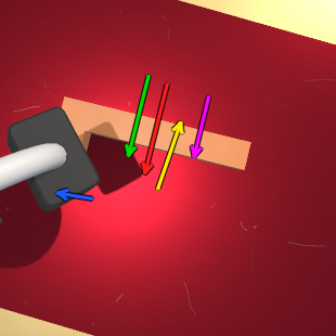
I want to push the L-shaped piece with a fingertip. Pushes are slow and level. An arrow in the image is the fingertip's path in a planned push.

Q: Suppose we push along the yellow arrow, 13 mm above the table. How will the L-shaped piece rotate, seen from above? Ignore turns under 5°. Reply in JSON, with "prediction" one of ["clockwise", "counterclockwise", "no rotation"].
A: {"prediction": "counterclockwise"}
